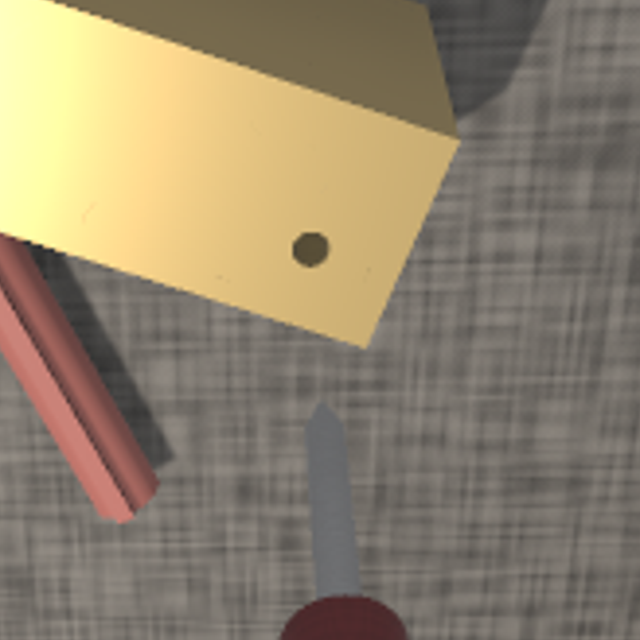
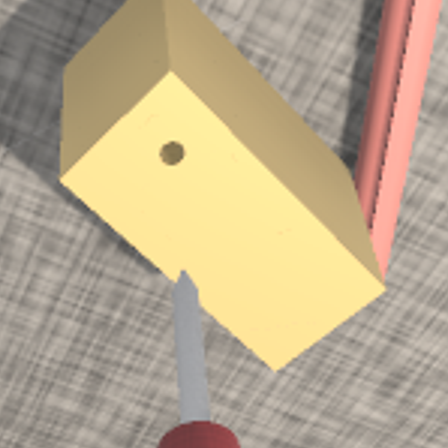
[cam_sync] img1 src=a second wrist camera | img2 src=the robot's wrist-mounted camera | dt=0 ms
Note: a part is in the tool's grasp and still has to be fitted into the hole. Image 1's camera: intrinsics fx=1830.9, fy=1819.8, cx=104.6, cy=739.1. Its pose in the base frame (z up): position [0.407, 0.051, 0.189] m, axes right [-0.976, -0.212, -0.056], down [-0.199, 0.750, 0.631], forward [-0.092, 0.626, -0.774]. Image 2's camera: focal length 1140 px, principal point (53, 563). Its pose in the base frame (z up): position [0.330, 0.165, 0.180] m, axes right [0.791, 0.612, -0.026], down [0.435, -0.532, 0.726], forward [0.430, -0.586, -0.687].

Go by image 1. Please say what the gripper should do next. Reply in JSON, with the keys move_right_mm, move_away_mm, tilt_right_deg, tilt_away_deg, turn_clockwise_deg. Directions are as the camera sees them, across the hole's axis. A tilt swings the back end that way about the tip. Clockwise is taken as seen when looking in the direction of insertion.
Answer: {"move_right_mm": 0.0, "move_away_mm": 0.1, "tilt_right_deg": 0, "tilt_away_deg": 0, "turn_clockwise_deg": 0}
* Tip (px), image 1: (321, 403)
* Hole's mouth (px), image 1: (311, 249)
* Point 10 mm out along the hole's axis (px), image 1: (314, 299)
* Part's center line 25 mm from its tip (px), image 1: (338, 586)
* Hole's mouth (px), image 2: (172, 153)
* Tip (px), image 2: (183, 270)
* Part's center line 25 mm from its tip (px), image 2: (194, 408)
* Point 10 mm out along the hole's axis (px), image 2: (175, 191)
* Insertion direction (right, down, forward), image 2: [0.03, -0.73, 0.69]
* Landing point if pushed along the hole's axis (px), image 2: (172, 154)
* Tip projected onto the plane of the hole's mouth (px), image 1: (310, 248)

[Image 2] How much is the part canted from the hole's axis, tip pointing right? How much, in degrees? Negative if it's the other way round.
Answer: 0
